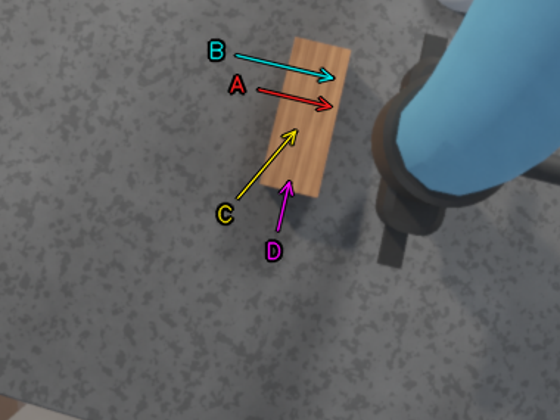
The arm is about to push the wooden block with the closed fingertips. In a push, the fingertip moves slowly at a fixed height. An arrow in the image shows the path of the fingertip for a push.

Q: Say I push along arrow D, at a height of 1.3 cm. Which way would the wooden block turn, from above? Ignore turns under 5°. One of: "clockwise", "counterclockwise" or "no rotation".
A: no rotation
